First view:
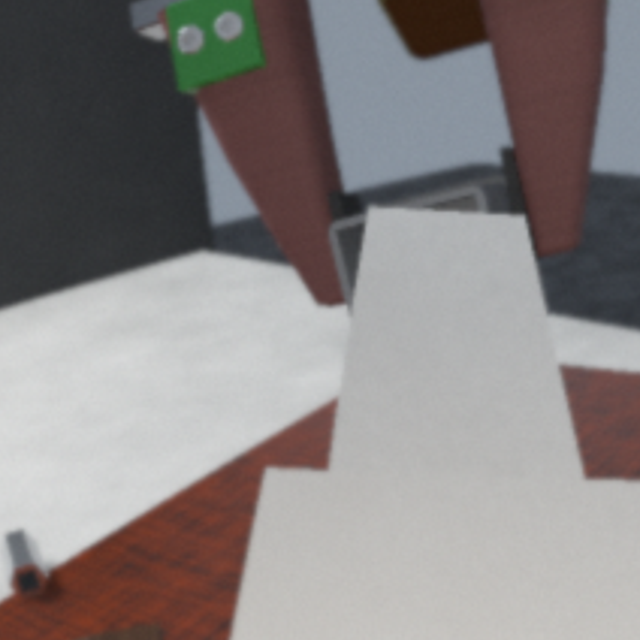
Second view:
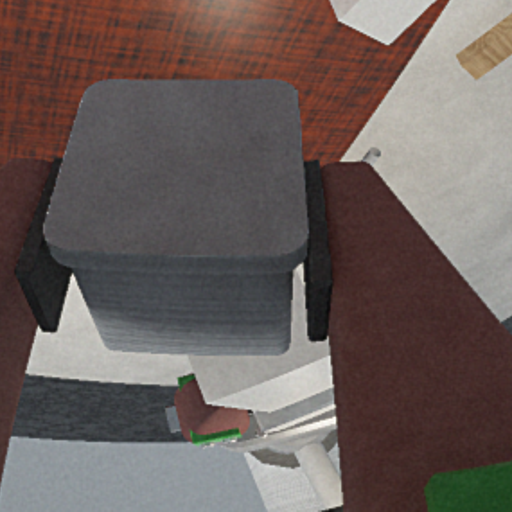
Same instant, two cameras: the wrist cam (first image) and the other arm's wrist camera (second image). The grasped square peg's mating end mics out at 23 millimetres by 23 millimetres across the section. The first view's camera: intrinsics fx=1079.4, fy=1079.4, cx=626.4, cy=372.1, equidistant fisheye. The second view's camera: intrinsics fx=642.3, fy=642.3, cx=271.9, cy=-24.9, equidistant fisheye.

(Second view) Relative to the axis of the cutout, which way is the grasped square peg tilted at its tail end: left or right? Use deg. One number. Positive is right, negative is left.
10
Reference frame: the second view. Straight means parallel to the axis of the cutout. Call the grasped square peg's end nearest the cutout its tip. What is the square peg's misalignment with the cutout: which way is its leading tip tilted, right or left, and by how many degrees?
Left, 10 degrees
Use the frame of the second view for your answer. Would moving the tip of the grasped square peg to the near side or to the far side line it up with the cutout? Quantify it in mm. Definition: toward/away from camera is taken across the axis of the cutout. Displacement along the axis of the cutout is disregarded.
Far side, 1.1 mm
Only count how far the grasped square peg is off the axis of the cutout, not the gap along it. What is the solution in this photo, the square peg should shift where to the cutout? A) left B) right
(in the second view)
A
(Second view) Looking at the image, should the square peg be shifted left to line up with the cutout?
Yes
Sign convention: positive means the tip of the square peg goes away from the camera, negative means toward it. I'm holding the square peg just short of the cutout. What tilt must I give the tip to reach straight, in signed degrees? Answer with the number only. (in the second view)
18
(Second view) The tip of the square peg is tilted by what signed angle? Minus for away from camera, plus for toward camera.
+18°
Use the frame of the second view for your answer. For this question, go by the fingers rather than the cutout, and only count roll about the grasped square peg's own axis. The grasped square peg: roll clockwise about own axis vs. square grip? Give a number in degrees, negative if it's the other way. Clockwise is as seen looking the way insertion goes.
7
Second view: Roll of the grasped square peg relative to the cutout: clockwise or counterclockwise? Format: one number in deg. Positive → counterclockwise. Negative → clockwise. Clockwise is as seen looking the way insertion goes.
-20
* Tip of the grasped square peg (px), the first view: (441, 283)
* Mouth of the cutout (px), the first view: (421, 284)
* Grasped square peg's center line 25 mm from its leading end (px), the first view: (443, 358)
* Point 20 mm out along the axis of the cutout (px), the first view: (389, 300)
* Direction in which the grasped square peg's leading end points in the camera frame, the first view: [-0.16, -0.47, 0.87]
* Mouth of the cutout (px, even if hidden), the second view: (199, 278)
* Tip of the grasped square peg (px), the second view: (244, 319)
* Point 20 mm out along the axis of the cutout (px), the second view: (209, 336)
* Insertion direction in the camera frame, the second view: [0.00, -0.86, -0.51]
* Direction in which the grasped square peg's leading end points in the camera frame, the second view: [-0.14, -0.64, -0.76]
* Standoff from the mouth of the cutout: 13.1 mm
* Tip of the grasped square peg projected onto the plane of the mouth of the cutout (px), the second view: (241, 279)
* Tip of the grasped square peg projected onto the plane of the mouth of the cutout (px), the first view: (459, 274)
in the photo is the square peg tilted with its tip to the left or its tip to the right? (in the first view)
left
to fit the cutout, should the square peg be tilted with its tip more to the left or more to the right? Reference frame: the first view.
right
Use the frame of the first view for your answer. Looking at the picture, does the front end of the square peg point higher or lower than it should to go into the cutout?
higher
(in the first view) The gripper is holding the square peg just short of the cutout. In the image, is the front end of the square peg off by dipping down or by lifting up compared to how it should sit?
up
